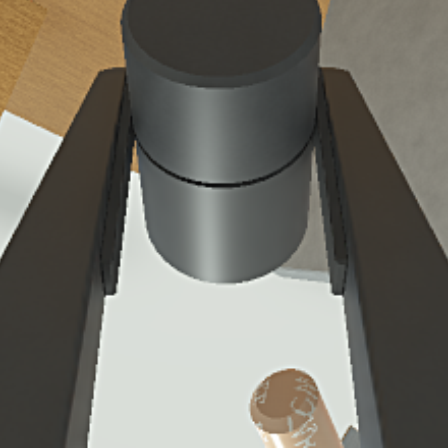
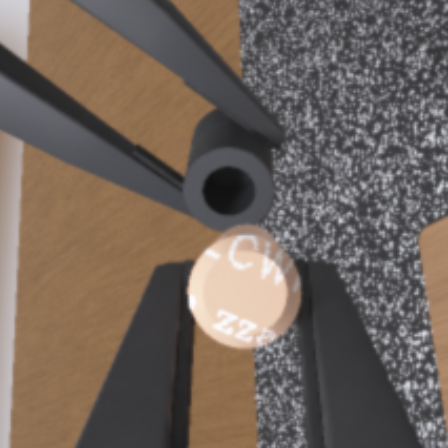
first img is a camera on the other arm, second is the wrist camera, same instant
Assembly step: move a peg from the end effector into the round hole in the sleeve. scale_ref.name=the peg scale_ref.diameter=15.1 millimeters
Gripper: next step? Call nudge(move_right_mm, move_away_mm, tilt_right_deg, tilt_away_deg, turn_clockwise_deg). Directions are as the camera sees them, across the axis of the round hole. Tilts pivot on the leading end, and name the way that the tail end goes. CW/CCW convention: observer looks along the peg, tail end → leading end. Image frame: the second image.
nudge(-5.0, 8.9, 1, 23, 0)
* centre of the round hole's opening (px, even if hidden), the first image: [226, 211]
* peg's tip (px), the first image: [280, 393]
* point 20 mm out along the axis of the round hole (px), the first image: [228, 279]
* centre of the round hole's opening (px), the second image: [228, 191]
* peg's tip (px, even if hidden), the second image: [246, 258]
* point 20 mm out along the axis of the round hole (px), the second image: [227, 219]
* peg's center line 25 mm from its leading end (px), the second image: [246, 265]
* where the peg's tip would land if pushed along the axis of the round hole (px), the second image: [247, 163]
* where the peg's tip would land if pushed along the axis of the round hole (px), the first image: [289, 214]
